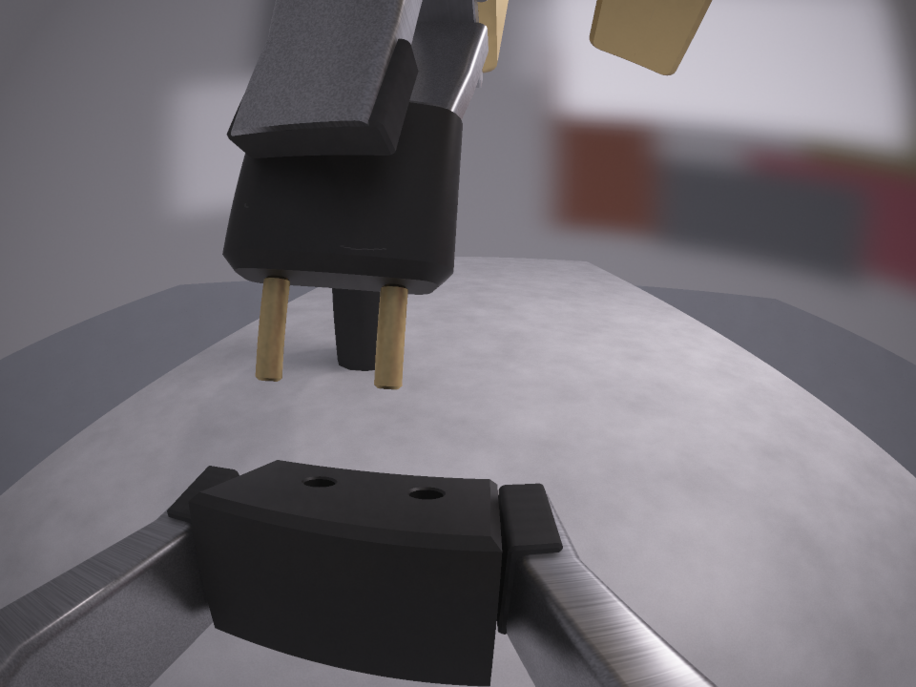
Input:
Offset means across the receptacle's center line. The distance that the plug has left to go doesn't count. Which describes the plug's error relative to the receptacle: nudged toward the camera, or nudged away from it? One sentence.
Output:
It's nudged toward the camera.

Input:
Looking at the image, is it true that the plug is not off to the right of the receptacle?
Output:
Yes

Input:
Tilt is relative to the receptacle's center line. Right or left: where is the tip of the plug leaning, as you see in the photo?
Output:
left

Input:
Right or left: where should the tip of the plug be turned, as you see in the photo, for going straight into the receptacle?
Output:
right

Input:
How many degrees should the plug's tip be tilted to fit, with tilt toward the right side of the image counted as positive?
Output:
1.7°
